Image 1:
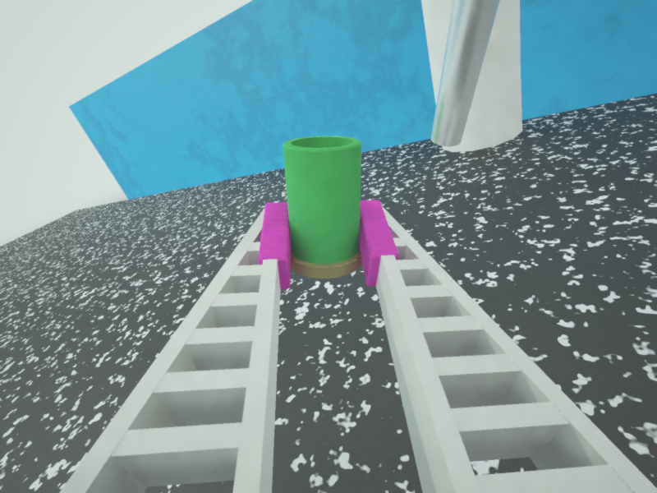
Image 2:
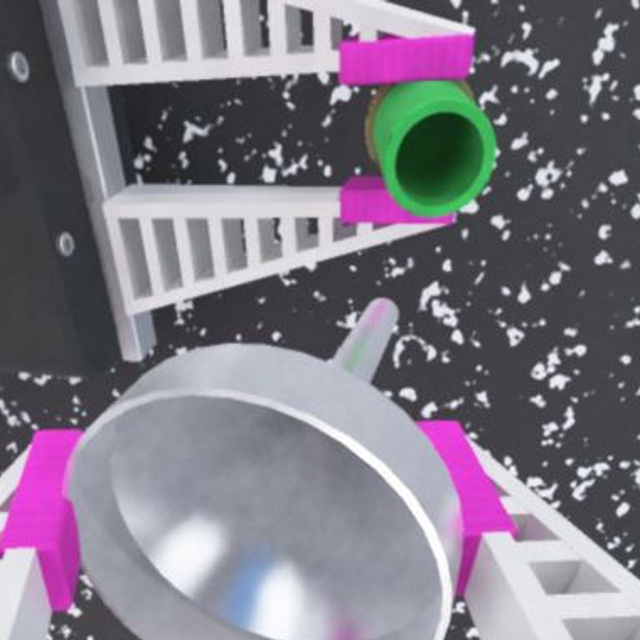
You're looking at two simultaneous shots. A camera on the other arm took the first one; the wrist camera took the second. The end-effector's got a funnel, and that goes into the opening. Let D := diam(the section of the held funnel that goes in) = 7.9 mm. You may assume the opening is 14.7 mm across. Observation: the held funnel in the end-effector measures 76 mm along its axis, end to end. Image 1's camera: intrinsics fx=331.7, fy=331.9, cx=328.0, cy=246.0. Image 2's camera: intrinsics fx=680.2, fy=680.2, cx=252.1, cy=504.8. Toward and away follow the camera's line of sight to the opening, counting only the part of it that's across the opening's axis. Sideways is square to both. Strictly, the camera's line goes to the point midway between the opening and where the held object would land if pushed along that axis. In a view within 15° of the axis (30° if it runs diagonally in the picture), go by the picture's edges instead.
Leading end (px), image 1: (445, 139)
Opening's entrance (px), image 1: (322, 141)
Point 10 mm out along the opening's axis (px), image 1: (320, 95)
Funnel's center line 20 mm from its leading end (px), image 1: (469, 31)
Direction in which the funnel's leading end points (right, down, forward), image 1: [0.03, 0.73, 0.68]
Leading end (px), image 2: (382, 314)
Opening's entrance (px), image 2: (439, 161)
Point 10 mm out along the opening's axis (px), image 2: (447, 176)
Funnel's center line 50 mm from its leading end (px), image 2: (308, 449)
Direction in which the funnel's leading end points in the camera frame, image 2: [0.35, -0.59, 0.73]
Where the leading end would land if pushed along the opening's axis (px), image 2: (381, 312)
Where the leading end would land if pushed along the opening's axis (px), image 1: (445, 144)
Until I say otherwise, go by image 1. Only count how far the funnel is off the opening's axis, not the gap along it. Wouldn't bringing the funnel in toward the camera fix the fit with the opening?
No
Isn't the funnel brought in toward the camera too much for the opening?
Yes
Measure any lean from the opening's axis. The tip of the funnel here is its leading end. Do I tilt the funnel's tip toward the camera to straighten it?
Yes.
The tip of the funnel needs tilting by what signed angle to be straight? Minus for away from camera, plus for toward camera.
+15.7°
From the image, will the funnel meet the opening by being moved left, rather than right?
Yes
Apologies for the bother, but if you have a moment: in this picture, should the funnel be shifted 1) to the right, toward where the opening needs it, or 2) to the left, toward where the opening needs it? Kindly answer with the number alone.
2
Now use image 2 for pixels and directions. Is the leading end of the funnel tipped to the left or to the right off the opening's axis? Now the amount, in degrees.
Right, 14.2°
